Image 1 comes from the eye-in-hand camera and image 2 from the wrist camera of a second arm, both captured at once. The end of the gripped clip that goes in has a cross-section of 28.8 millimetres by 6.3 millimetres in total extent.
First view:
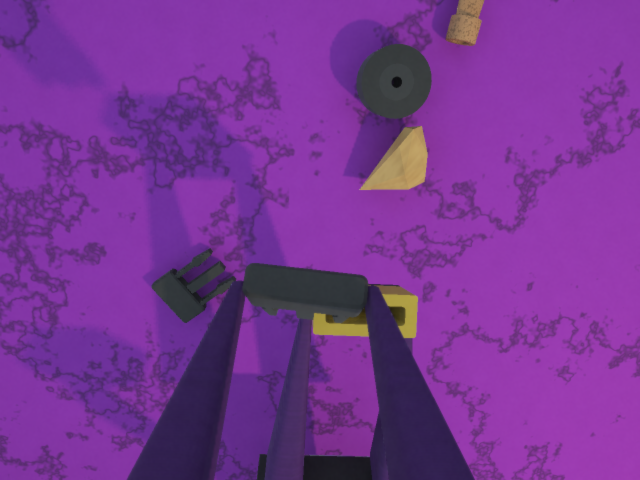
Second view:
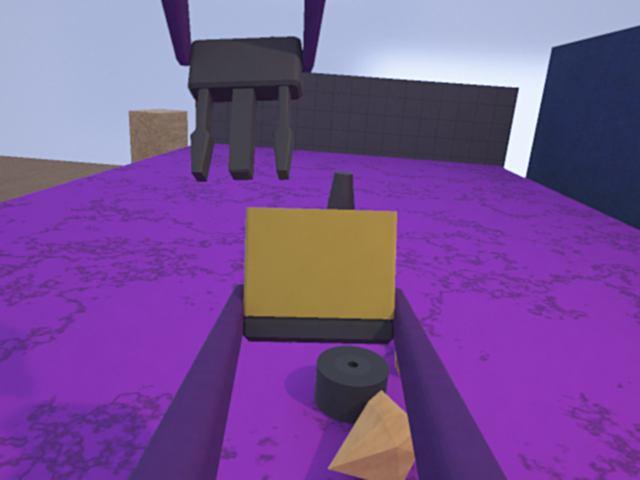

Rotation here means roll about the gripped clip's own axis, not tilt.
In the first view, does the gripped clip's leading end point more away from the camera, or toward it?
Away

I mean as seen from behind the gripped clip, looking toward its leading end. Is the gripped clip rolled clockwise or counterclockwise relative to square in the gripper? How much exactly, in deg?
5° clockwise

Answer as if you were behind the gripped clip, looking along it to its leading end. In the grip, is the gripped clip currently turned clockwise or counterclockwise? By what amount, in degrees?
5° clockwise

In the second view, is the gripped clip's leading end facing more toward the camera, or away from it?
Toward
